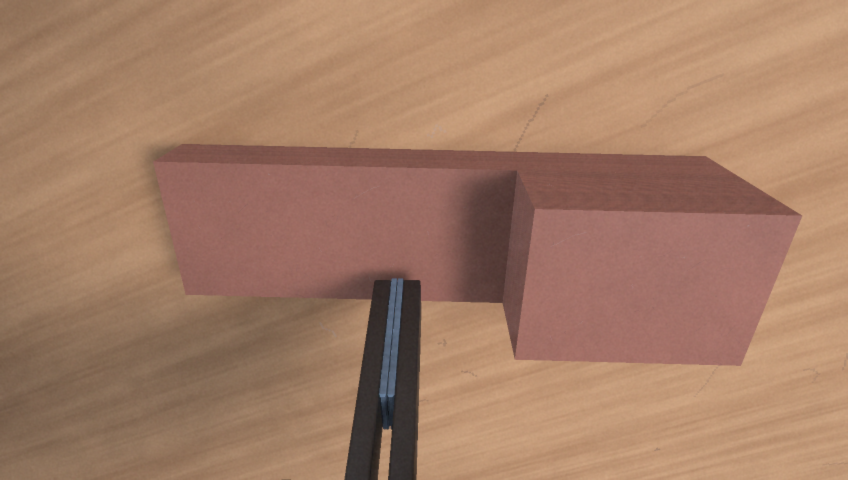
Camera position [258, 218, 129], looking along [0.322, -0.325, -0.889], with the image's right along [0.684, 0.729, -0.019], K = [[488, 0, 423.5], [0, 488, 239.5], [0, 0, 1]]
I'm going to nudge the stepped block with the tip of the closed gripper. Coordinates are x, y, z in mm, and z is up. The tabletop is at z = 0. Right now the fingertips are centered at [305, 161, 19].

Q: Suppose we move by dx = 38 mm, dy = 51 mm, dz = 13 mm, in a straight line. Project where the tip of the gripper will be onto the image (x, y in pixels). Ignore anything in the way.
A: [663, 303]

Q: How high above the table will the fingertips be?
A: 33 mm

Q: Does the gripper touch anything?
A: Yes.

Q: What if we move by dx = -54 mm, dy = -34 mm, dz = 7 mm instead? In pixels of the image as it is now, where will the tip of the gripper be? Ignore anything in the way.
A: [140, 253]

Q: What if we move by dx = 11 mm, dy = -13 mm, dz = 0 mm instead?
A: [393, 343]
